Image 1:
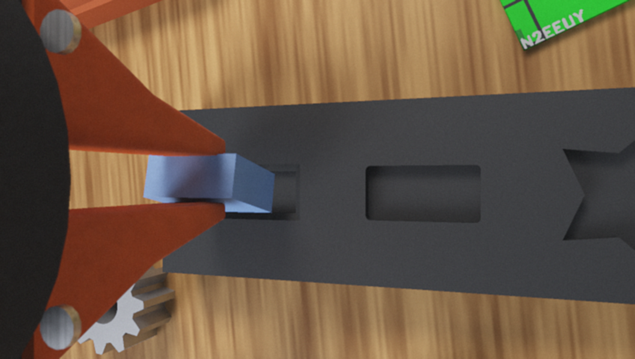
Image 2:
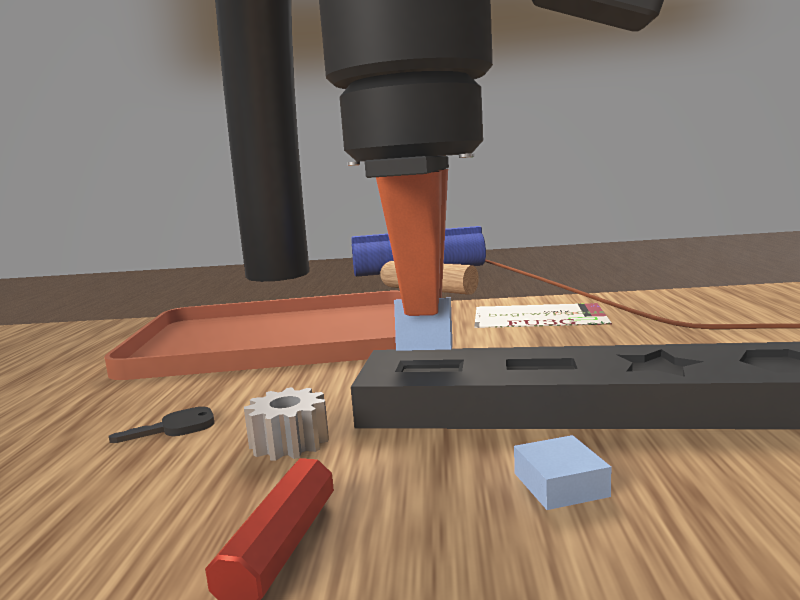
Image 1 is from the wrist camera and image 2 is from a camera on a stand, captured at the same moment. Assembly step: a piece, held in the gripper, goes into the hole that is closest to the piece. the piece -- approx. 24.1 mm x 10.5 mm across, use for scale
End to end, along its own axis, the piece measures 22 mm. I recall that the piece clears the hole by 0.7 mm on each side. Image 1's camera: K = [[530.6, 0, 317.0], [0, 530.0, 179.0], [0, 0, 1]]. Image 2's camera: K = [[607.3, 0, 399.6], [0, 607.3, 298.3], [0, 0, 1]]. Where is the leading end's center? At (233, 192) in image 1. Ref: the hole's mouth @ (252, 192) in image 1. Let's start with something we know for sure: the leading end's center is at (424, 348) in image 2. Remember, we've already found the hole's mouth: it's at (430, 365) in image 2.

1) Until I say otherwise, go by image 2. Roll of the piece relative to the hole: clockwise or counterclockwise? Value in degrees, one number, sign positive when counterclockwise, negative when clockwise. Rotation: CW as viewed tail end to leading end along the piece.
0.0

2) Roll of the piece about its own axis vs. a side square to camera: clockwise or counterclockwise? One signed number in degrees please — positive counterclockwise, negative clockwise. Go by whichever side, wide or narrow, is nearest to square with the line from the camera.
-7.2

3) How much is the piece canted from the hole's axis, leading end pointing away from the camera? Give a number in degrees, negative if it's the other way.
-11.7

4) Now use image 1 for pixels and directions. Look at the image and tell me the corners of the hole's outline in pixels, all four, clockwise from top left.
(213, 171), (293, 171), (293, 213), (213, 211)

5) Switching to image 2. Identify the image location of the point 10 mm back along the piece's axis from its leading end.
(423, 326)

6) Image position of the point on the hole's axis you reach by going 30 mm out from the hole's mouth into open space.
(426, 300)

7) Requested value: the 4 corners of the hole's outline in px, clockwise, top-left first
(403, 361), (459, 360), (457, 369), (399, 370)

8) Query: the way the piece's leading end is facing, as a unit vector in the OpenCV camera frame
[0.04, 1.00, 0.02]

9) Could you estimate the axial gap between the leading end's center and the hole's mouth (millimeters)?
8 mm

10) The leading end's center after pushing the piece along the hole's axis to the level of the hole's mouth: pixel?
(425, 365)

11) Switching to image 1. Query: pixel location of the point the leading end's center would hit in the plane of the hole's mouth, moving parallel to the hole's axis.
(246, 192)

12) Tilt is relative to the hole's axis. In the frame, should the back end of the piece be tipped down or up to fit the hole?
down

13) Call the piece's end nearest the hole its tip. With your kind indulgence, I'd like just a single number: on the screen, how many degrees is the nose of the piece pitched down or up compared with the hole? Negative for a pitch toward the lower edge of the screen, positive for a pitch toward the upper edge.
-11.8°
